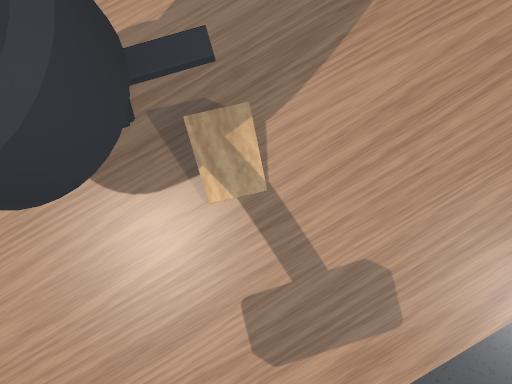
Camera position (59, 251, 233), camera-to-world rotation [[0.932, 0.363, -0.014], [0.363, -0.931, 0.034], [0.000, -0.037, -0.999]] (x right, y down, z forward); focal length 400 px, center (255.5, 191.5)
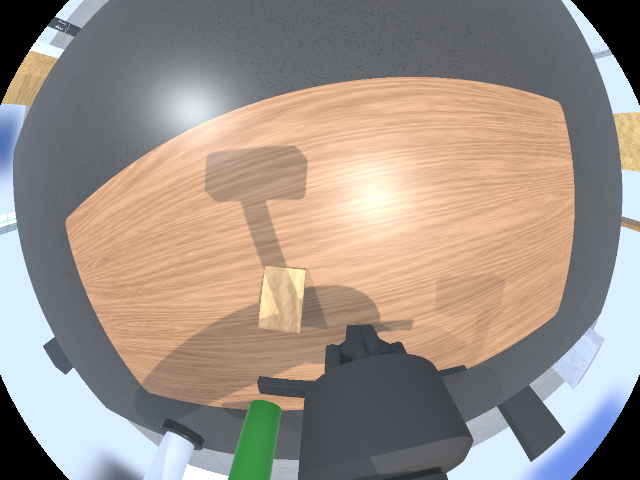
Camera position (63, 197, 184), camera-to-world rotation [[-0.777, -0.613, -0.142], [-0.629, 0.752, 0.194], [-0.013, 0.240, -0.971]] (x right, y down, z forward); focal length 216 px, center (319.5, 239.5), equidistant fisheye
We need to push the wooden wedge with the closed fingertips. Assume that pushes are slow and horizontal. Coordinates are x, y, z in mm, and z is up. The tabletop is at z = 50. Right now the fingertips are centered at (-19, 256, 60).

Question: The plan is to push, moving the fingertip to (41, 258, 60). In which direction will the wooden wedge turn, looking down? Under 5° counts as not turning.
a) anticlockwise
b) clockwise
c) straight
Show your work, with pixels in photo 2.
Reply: The push goes from (358, 331) to (288, 286).
In photo 2, it goes mostly left.
The center of mass is at (283, 301).
The push's line passes above the center of mass.
Pushing left, above the center of mass, turns it counterclockwise.
Answer: a

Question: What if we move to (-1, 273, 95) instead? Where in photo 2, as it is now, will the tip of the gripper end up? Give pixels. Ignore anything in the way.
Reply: (324, 369)

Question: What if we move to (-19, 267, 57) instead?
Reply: (348, 337)

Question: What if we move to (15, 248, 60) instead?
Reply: (329, 299)
